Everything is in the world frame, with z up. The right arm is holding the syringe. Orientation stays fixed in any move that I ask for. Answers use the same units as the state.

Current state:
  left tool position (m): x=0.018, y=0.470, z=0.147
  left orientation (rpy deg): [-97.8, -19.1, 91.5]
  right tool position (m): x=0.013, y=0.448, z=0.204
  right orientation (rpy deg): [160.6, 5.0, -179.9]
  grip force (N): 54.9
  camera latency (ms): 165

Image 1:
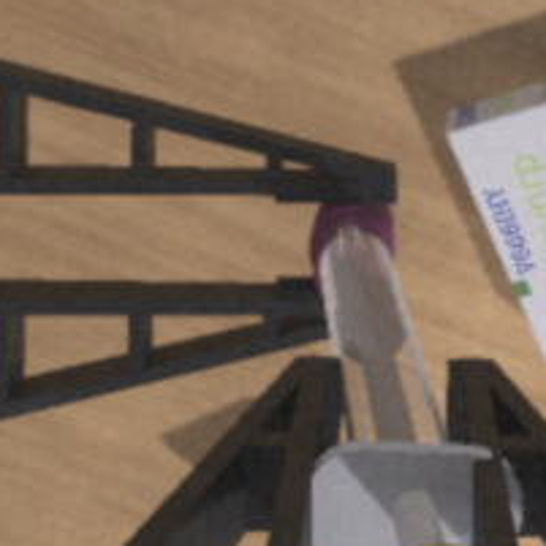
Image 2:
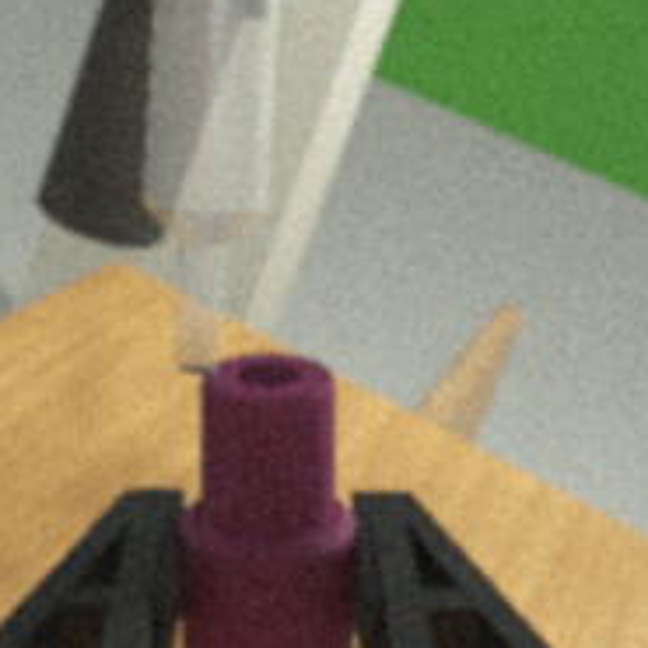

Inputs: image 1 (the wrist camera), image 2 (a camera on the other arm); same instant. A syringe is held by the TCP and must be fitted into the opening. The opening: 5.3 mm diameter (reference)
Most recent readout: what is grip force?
54.9 N
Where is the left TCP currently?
x=0.018, y=0.470, z=0.147
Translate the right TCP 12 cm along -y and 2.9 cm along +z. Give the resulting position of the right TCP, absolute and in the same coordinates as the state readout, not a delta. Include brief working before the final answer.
Now at x=0.013, y=0.448, z=0.204
Move by x=0.000, y=-0.120, z=0.029
x: 0.013 + 0.000 = 0.013
y: 0.448 - 0.120 = 0.328
z: 0.204 + 0.029 = 0.233
Answer: x=0.013, y=0.328, z=0.233
